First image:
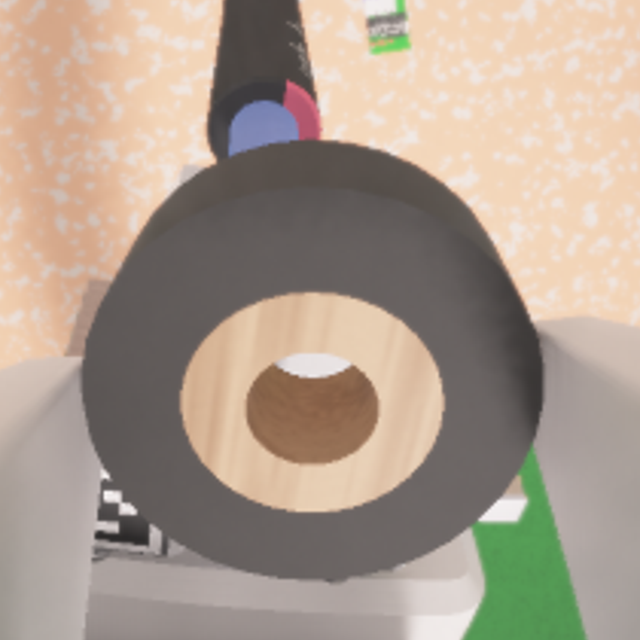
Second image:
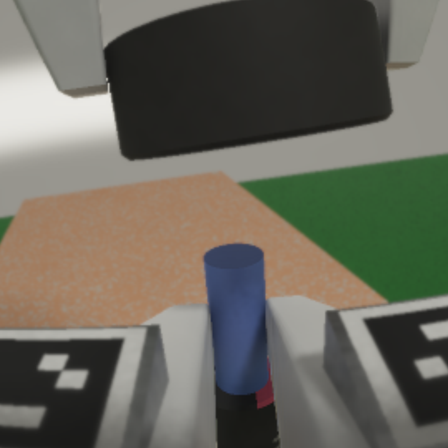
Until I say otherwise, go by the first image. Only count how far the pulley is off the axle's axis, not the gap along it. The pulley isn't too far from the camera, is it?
Yes, it is.
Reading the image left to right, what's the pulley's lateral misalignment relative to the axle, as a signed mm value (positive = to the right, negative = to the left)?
+4 mm
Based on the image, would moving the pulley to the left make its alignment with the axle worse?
No
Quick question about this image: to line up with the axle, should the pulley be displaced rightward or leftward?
It should be displaced leftward.
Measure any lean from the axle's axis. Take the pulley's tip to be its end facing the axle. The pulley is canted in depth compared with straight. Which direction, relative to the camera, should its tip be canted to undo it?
Toward the camera
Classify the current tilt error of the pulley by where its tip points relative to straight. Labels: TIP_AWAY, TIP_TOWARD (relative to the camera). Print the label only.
TIP_AWAY
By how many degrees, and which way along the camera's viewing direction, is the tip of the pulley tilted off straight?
9° away from the camera
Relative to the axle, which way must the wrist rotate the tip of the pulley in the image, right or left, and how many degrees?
Left, 3 degrees
